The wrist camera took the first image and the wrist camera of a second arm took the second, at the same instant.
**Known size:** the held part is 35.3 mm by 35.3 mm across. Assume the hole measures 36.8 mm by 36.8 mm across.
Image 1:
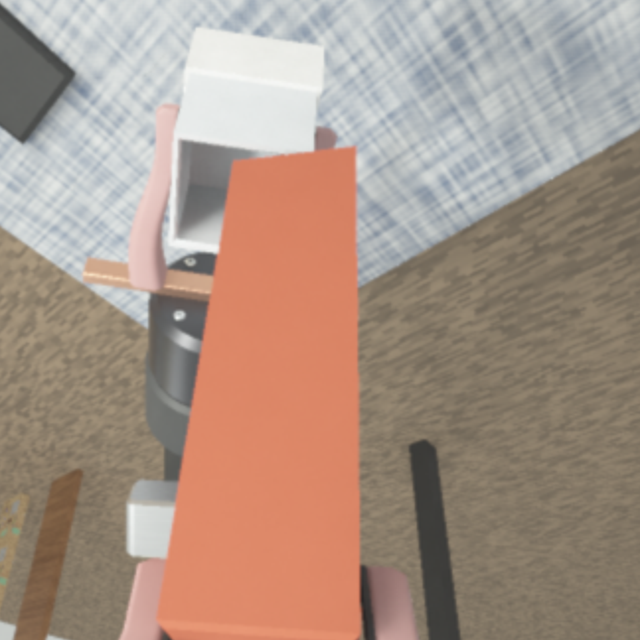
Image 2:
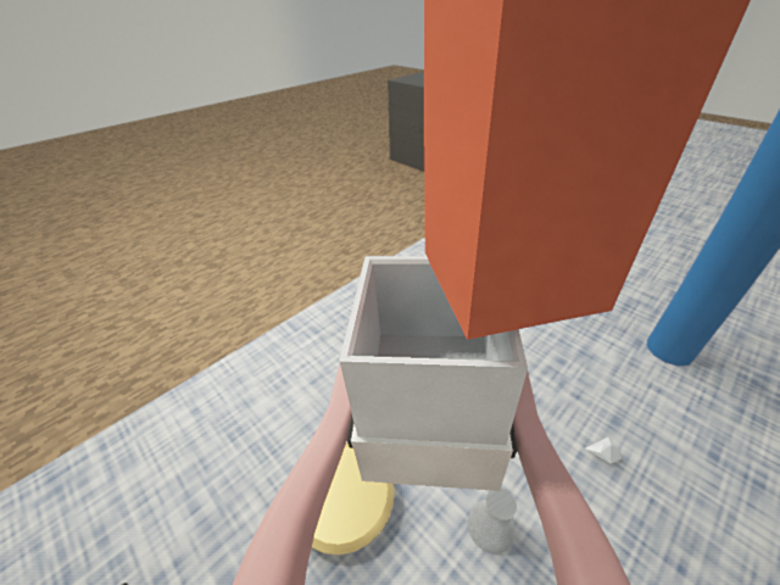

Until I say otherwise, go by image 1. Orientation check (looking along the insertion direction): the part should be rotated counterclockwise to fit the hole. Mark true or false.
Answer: False
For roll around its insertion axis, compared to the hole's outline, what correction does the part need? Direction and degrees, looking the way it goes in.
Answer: Clockwise 17°
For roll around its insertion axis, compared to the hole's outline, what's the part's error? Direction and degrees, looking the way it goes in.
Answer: Counterclockwise 17°
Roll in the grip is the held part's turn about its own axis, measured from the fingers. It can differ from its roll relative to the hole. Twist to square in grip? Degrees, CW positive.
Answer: +7°
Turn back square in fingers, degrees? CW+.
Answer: +7°
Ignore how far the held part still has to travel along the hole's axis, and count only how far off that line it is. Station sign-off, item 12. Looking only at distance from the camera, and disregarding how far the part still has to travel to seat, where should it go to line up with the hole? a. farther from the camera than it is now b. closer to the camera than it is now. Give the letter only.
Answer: a
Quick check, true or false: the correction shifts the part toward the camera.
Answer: False
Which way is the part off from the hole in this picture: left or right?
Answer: right
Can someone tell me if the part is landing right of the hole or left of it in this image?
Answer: It's landing right of it.
